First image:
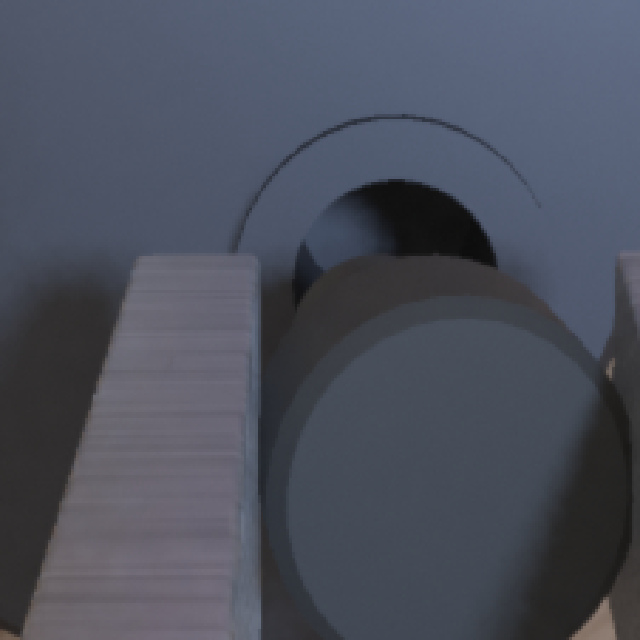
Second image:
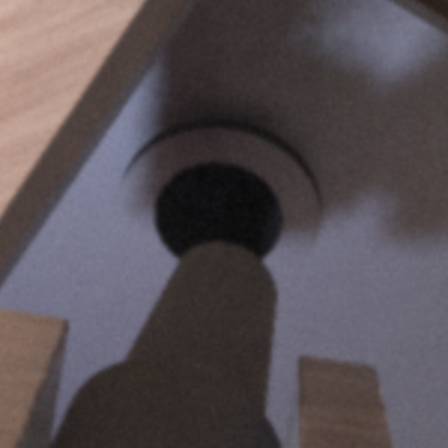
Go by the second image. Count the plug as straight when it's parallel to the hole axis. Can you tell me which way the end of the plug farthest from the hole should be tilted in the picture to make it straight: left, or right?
Right
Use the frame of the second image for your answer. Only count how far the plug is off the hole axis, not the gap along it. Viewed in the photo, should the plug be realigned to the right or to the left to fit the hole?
Left
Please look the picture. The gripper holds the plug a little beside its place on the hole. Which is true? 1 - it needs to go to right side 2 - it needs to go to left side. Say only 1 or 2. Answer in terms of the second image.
2
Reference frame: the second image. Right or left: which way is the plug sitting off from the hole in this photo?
right
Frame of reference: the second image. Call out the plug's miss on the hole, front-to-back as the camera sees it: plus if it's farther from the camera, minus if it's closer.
-0.9 mm
